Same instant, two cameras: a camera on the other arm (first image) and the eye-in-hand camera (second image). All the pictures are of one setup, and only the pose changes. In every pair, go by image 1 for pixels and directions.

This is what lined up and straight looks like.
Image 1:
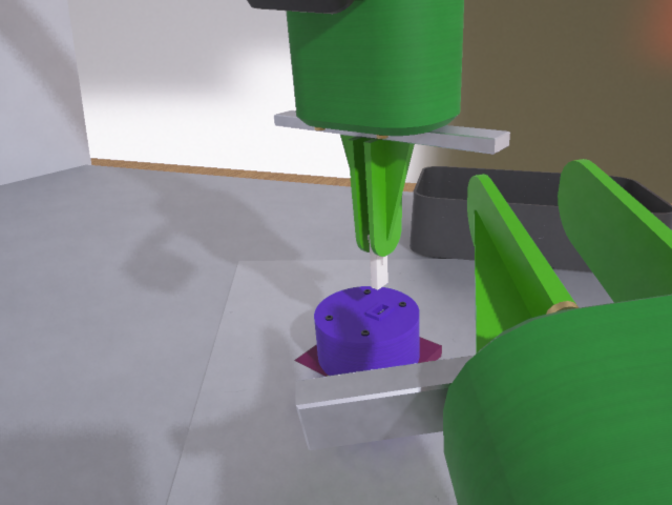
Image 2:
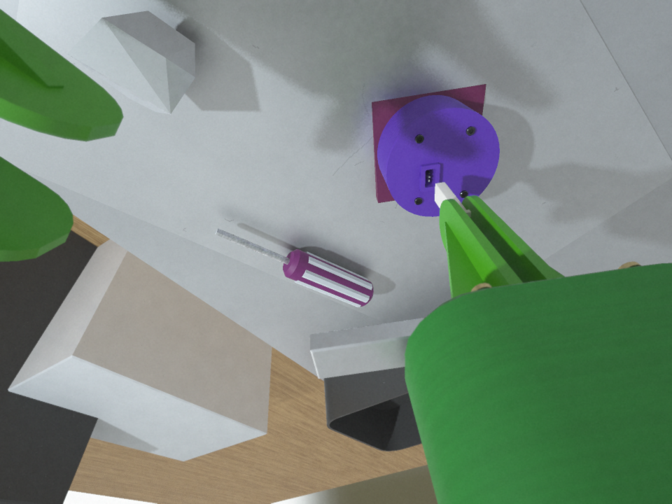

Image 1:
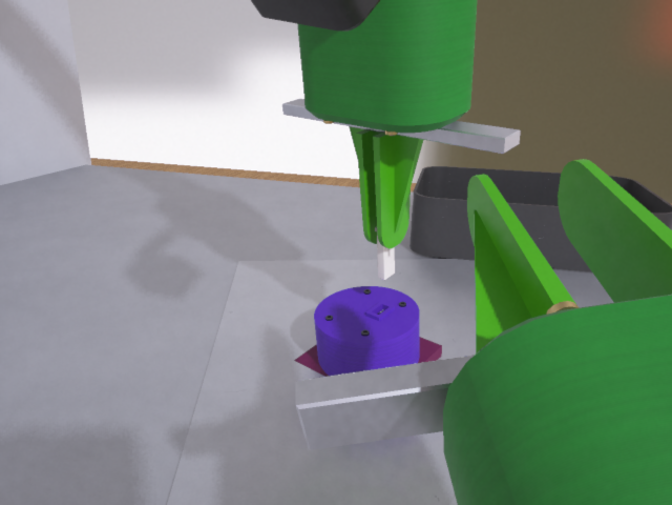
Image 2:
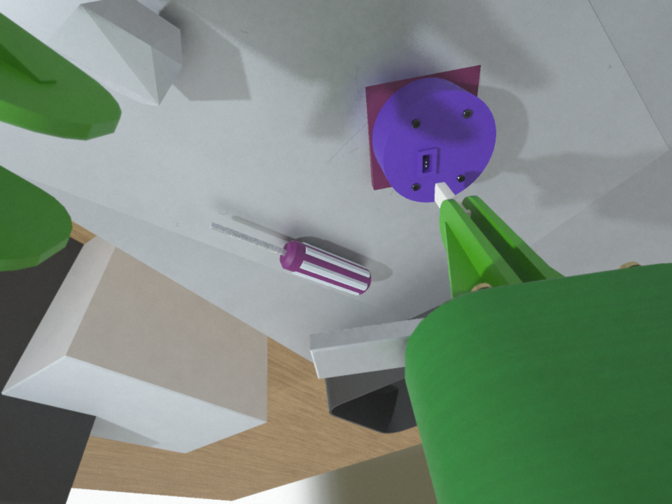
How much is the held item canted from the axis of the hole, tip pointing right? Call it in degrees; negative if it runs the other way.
0

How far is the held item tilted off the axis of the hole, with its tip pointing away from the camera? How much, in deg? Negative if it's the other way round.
3

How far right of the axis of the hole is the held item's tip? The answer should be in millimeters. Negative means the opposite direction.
4

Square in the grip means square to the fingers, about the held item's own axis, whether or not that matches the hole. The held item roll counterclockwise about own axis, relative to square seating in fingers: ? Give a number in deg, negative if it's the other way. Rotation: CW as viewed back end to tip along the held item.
0

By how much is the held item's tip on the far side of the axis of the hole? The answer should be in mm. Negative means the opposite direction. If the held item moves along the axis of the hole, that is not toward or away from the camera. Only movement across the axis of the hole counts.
5
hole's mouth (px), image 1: (380, 309)
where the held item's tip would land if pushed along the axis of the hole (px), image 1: (387, 304)

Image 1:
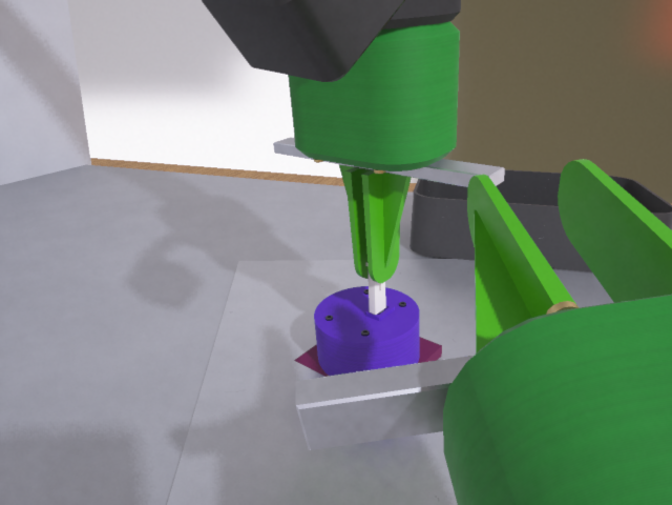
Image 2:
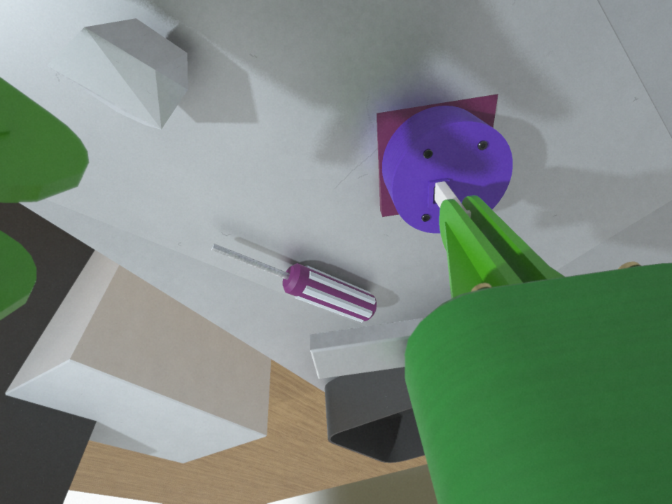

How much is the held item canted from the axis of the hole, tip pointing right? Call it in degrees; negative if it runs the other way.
-1

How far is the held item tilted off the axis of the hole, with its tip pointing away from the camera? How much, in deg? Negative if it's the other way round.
-1

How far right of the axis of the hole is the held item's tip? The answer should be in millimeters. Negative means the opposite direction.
-2

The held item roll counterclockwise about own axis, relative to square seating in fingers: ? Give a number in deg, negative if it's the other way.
0

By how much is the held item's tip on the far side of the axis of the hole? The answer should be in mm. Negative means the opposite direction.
-2
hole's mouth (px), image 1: (380, 309)
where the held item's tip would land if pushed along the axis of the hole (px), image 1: (377, 311)

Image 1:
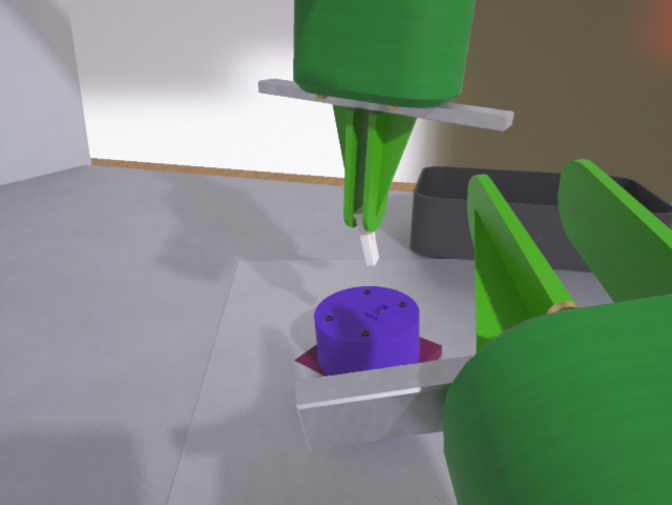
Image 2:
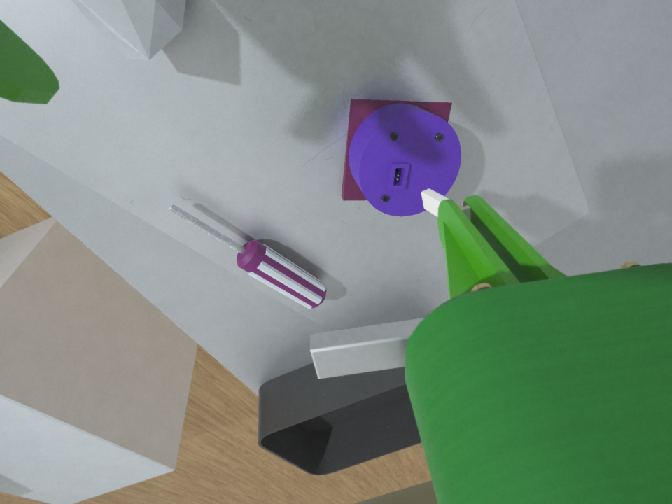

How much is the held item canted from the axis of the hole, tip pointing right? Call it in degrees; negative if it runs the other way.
9

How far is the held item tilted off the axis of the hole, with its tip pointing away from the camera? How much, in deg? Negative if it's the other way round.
0

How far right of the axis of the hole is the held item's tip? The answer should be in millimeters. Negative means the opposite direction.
-3

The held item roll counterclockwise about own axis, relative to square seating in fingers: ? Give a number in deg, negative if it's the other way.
10

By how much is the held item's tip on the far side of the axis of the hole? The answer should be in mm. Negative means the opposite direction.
4
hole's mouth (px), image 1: (380, 309)
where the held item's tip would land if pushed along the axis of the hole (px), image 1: (374, 305)
